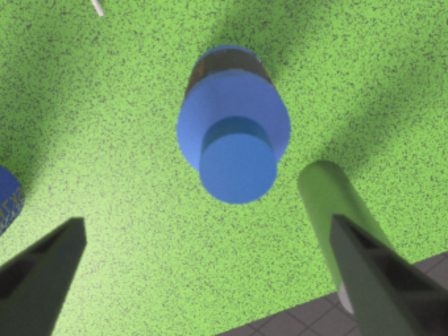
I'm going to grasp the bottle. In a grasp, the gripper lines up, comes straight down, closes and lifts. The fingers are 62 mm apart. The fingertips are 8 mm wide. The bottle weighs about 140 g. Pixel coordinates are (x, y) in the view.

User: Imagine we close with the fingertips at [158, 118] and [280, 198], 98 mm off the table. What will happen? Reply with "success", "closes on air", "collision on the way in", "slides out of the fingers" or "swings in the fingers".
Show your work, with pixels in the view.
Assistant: Way in: clear.
The fingers overlap it by 21 mm from their tips.
Width at the pads: 28 mm
Once gripped, the pads press on it about 5° from head-on.
Weight: about 140 g
Center of mass: [231, 108], 8 mm horizontally from the middle of where it's gripped
The pads can hold that.
Answer: success
